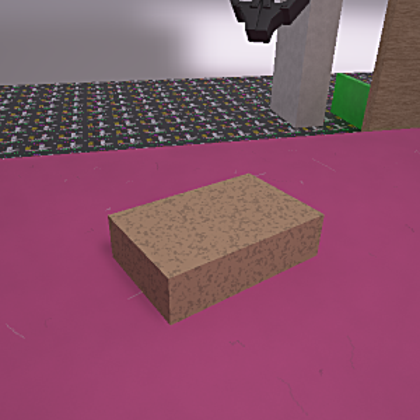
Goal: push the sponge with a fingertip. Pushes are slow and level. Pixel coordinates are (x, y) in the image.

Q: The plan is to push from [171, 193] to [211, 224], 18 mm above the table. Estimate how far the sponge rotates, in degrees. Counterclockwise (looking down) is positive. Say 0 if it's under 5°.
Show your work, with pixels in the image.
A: In the image, it goes mostly right.
The center of mass is at [216, 236]. Projected to the push's height, it's at [216, 229].
The push's line passes through the center of mass.
Pushing right, through the center of mass, slides it with almost no turn.
Answer: 0
